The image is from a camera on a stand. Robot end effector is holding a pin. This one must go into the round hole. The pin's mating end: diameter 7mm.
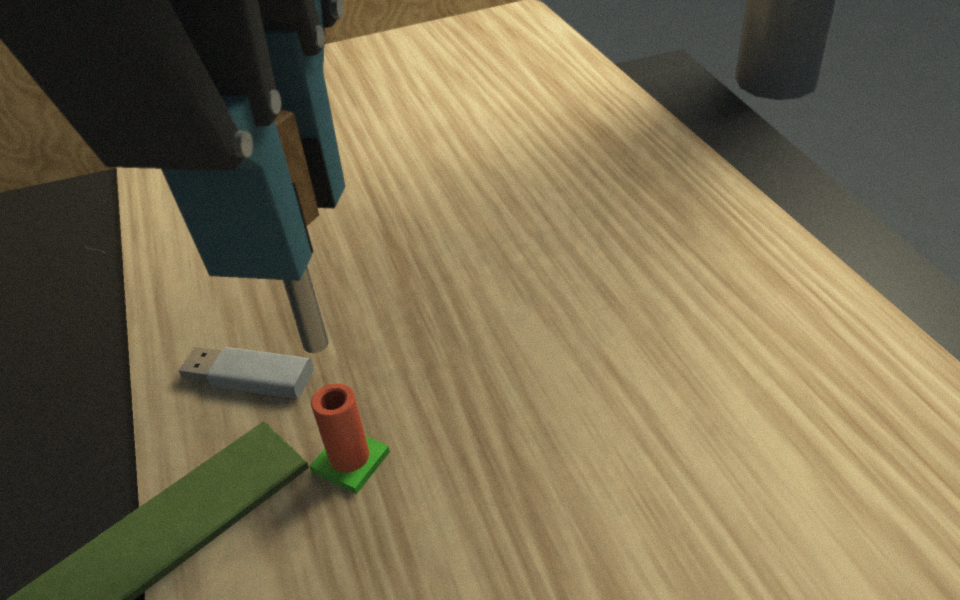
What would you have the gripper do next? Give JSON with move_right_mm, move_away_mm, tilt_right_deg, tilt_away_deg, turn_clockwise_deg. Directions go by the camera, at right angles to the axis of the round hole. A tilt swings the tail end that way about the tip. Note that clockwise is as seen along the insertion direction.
{"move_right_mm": 0.2, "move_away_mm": -0.1, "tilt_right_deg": 0, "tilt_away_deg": 0, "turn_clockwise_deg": 0}
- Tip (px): (315, 343)
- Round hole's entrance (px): (332, 398)
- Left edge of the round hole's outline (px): (320, 402)
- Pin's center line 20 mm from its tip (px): (299, 289)
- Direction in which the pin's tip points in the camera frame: [0.07, 0.74, 0.67]
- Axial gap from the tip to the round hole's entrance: 0.0230 m
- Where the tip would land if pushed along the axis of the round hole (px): (331, 398)
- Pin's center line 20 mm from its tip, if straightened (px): (299, 289)
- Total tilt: 0 deg
